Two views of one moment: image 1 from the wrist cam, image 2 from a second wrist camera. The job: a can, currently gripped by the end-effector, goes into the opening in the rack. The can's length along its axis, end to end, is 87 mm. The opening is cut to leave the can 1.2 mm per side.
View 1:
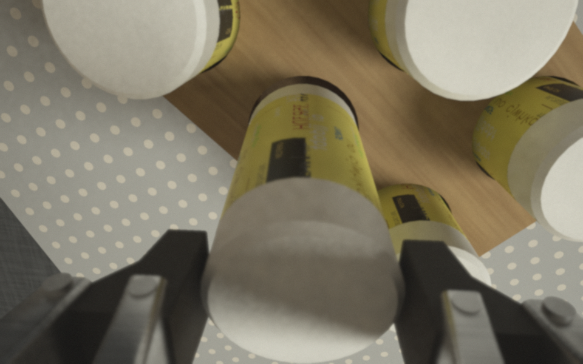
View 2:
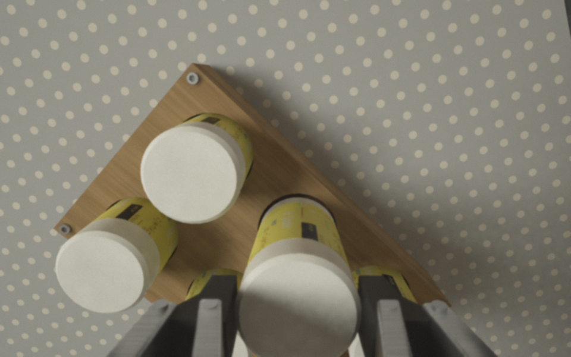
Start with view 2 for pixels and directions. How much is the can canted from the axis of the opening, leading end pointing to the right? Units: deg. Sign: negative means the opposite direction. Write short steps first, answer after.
Leading end at (297, 233)
50 mm back along its center line: (297, 270)
If it were straight, that would be at (300, 281)
The difference has a component of 2.4 px to the left
At about 2.25 px/mm, that's 2.4 / 2.25 = 1.1 mm
Its rear end leans asin(1.1 / 50) = 1° that way, so its leading end points to the right
Answer: +1
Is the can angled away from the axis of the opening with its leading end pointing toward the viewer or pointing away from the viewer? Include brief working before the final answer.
If it were straight, the can would be seen about 25° from end-on
It's seen about 19° from end-on
Its rear end leans 25 - 19 = 6° toward the viewer, so its leading end points away from the viewer
Answer: Away
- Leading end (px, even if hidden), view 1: (302, 135)
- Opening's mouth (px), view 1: (302, 132)
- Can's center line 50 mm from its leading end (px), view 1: (302, 206)
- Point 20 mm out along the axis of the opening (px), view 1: (301, 149)
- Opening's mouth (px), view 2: (297, 231)
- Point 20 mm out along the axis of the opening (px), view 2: (298, 246)
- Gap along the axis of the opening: 4.0 mm
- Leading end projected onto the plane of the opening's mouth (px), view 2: (297, 231)
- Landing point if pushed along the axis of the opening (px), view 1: (302, 132)
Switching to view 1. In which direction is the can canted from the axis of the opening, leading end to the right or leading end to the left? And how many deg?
Left, 2°
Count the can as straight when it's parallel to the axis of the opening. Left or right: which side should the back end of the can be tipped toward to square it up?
Left
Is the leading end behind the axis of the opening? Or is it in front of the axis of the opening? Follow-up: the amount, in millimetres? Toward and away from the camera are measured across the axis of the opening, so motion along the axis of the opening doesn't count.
0.0 mm
